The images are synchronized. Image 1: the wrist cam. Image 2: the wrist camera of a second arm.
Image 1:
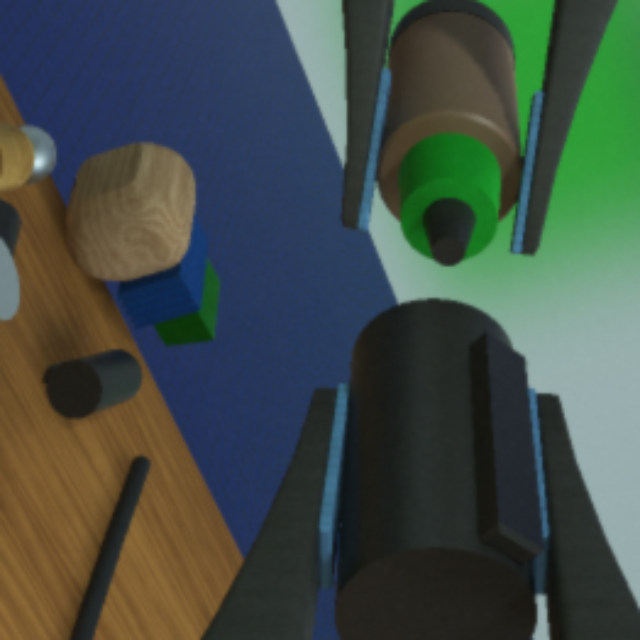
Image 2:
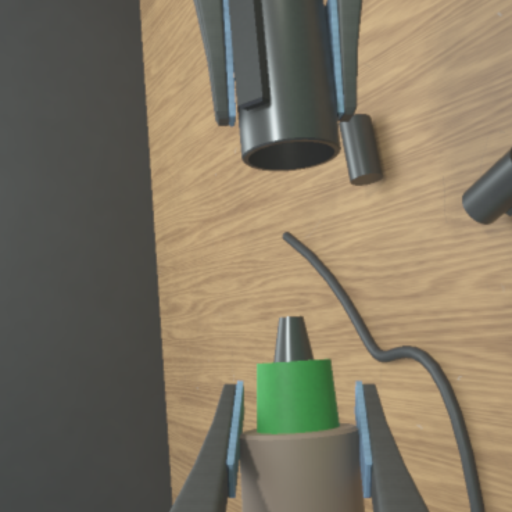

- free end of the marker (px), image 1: (448, 252)
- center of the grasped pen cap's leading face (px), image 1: (432, 361)
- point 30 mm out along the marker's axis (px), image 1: (446, 405)
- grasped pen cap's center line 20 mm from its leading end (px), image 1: (434, 503)
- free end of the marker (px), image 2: (291, 317)
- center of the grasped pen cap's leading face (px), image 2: (291, 156)
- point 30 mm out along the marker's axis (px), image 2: (280, 147)
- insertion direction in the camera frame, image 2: [0.07, 0.99, -0.15]
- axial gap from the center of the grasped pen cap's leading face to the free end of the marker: 27 mm
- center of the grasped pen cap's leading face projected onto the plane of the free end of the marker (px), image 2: (302, 315)
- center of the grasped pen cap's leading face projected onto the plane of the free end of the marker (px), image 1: (436, 226)
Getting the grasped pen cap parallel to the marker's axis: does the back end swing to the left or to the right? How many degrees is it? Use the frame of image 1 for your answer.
1.5° left
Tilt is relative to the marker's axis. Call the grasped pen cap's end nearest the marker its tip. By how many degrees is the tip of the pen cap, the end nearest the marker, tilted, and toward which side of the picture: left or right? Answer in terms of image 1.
1.5° to the left
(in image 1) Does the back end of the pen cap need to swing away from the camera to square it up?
No
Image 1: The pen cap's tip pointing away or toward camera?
toward
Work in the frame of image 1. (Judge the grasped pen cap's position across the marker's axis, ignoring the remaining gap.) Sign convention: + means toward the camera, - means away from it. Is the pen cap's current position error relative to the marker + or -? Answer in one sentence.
The error is +.
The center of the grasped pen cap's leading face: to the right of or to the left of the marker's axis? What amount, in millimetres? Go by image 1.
2 mm left
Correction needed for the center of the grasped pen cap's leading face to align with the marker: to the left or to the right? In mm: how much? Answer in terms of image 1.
2 mm right
